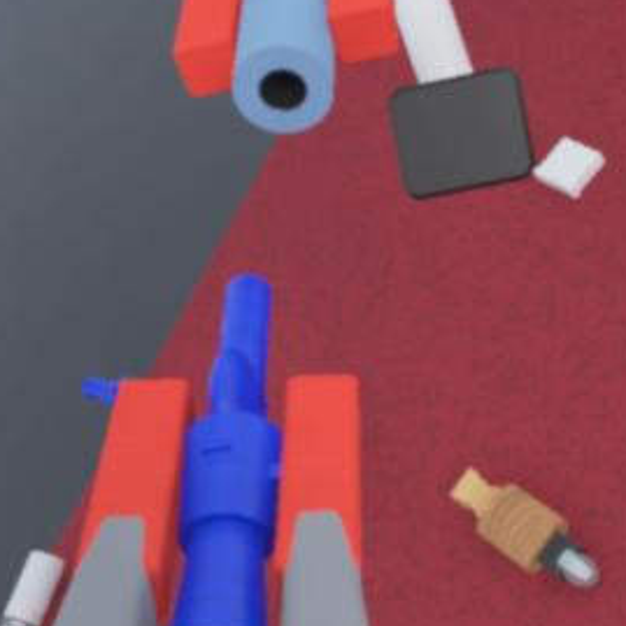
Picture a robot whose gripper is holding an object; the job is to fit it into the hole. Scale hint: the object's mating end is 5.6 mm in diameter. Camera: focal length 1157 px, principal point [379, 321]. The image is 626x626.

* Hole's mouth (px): [283, 90]
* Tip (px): [249, 290]
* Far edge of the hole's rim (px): [281, 110]
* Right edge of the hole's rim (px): [306, 92]
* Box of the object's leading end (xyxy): [226, 273, 271, 307]
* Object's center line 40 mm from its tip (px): [225, 559]
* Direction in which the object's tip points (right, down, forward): [-0.02, -0.69, 0.73]
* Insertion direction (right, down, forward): [-0.02, -0.69, 0.73]
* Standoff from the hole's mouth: 15 mm
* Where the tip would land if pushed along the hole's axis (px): [255, 214]
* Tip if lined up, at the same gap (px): [278, 164]
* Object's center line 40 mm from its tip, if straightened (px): [225, 559]
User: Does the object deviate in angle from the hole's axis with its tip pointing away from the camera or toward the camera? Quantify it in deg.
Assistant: 0°
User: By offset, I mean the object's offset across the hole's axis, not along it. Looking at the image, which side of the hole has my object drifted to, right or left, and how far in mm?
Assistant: Left, 2 mm
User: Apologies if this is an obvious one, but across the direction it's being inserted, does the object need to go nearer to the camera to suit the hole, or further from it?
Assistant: nearer
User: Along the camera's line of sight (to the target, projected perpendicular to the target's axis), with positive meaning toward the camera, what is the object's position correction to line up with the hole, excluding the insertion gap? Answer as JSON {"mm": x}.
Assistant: {"mm": 20}
